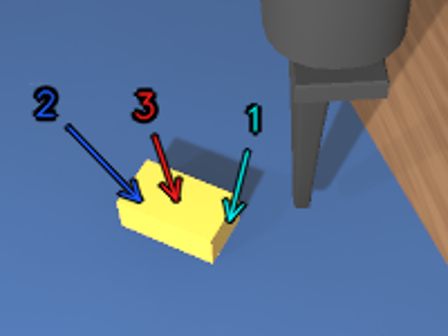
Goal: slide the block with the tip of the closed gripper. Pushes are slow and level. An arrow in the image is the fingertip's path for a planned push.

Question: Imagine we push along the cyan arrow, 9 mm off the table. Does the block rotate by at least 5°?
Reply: Yes
